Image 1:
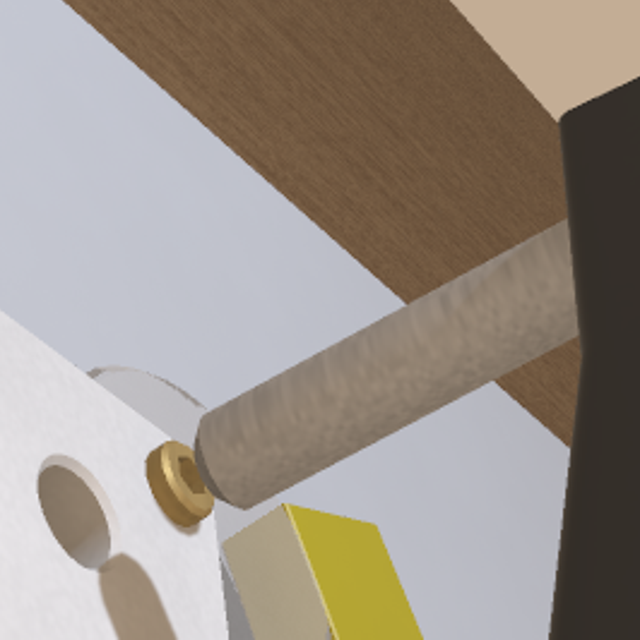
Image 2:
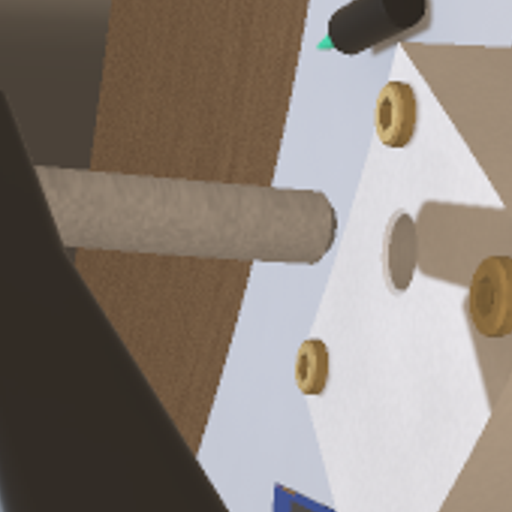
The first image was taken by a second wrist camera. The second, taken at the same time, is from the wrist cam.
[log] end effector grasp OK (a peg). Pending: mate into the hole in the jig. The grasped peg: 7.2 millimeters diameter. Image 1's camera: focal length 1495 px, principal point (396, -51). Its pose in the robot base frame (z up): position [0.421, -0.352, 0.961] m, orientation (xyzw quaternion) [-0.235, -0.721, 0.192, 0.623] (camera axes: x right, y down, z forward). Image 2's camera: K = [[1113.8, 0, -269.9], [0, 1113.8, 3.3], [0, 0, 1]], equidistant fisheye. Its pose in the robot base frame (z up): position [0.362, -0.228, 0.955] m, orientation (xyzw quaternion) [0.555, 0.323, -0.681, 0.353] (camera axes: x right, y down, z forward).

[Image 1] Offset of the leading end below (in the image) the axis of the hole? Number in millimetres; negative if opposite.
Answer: +2.5
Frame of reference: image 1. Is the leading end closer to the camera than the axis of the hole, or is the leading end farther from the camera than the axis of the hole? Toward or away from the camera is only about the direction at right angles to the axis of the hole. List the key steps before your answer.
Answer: Image 1: leading end at (211, 469), hole at (80, 512)
Image 2: leading end at (326, 228), hole at (398, 252)
Let g be the gap along the axis, d the offset away from image 1's camera, and s the offset downward in image 1
s ≈ 2.5 mm
In image 1 it looks 9.0 mm out along the axis: 0.87 g + 0.49 d - 0.01 s = 9.0
In image 2 it looks -2.3 mm across the axis (down is positive): -0.99 d - 0.14 s = -2.3
Solving: g = 9.3 mm, d = 2.0 mm
Answer: farther
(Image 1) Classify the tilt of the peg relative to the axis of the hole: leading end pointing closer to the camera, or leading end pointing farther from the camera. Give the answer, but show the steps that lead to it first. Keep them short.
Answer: Leading end at (211, 469)
20 mm back along its center line: (455, 339)
If it were straight, that would be at (440, 319)
The difference has a component of 2.5 px farther from the camera
At about 3.8 px/mm, that's 2.5 / 3.8 = 0.7 mm
Its rear end leans asin(0.7 / 20) = 2° that way, so its leading end points closer to the camera
Answer: closer
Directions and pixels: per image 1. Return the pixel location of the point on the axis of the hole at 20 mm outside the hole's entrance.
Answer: (305, 363)
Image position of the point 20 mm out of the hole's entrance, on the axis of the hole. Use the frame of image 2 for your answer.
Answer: (218, 250)
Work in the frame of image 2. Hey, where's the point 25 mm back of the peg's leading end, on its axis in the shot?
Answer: (88, 209)
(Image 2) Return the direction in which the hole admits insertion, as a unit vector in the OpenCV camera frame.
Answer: [0.98, 0.05, -0.18]
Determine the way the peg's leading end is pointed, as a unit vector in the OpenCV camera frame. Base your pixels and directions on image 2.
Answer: [0.99, 0.11, -0.11]
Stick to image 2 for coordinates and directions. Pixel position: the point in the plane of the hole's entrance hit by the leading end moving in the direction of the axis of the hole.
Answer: (408, 229)
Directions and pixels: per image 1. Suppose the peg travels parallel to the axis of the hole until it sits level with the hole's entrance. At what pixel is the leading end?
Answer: (109, 535)
